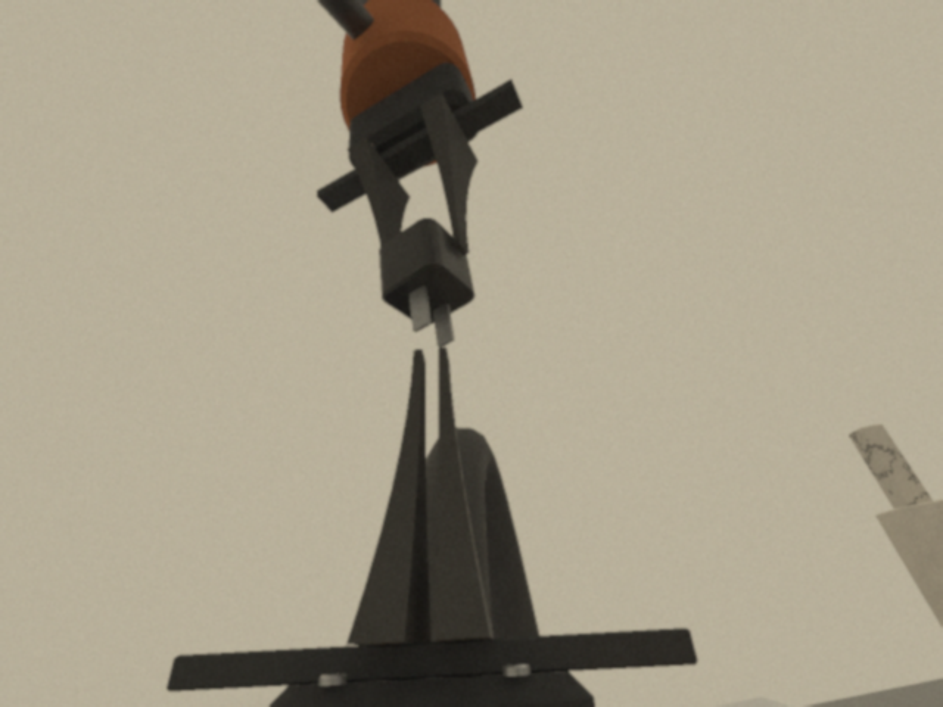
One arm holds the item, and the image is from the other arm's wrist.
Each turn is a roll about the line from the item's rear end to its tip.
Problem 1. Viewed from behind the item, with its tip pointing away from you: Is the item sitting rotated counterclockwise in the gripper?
no
